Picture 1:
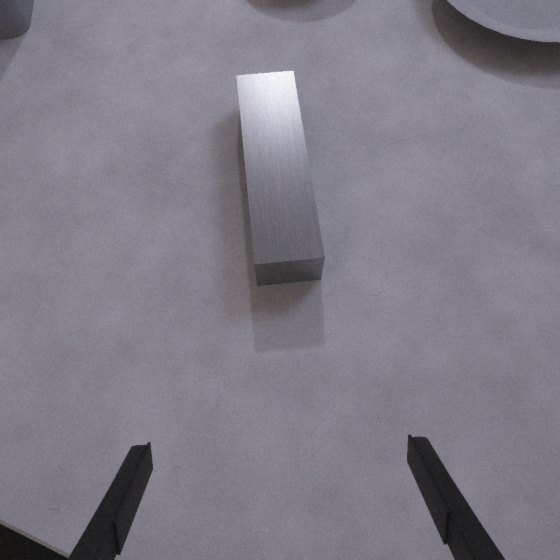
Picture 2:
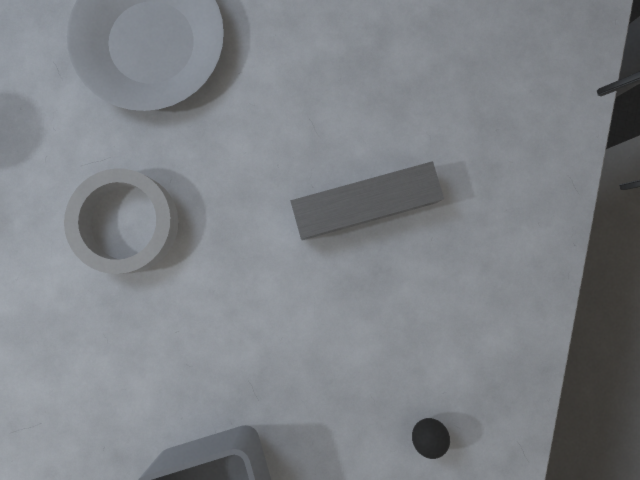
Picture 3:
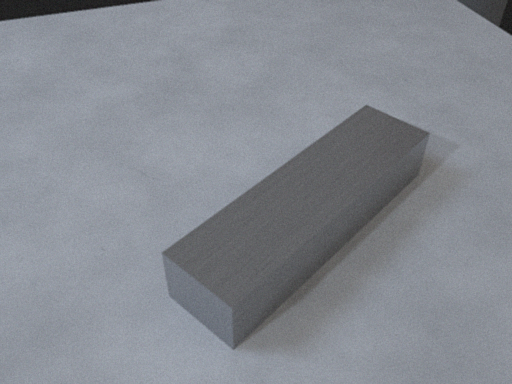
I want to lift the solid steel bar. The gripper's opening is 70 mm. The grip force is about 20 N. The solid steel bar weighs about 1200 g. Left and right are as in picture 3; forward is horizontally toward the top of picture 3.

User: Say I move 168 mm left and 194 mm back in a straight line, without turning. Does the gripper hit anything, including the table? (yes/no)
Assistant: no
